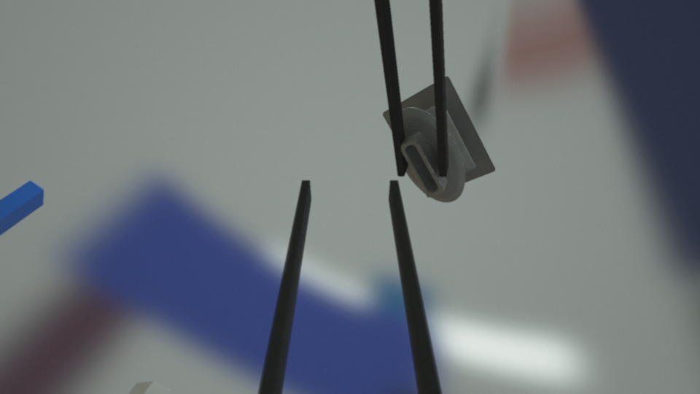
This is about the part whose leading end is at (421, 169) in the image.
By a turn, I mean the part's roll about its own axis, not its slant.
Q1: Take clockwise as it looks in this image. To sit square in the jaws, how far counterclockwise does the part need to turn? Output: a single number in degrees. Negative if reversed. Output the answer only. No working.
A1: -25
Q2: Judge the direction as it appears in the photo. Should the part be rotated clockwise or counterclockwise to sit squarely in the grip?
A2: clockwise
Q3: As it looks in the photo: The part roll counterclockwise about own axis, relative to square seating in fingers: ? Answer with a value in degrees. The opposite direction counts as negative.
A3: 25
